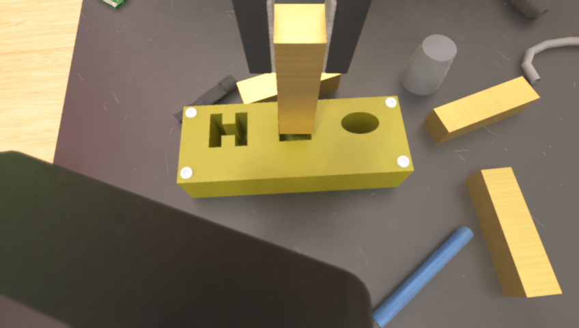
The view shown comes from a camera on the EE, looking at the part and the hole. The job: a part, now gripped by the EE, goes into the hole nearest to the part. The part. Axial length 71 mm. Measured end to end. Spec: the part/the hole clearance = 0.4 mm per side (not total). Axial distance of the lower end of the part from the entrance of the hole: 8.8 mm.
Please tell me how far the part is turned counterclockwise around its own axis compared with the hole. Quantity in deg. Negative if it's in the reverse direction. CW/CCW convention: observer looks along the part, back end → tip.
-3
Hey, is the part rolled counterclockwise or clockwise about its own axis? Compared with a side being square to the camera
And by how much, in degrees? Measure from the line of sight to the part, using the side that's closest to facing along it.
Counterclockwise, 3°
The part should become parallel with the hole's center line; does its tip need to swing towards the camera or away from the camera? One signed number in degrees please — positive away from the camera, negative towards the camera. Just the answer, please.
0
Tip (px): x=295, y=119
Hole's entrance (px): x=294, y=126
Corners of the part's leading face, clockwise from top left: x=279, y=105, x=311, y=105, x=312, y=134, x=279, y=134
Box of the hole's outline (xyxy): [277, 111, 311, 141]
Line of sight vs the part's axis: 30°
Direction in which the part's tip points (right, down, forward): [0.00, 0.38, 0.92]
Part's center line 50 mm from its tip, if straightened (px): x=297, y=61
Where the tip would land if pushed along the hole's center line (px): x=295, y=126
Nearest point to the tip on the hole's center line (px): x=294, y=118
